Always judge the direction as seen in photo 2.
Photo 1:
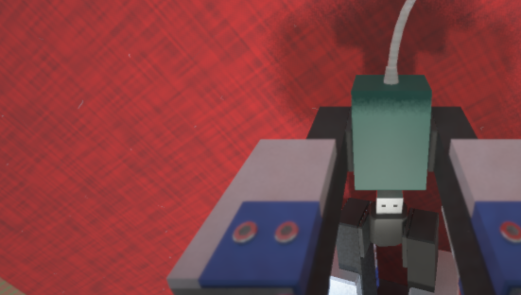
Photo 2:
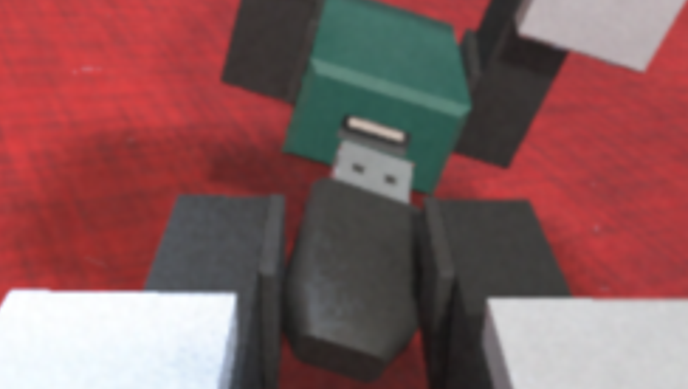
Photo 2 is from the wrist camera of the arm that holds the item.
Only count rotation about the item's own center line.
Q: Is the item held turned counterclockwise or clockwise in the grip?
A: Clockwise

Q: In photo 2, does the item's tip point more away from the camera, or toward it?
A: Away
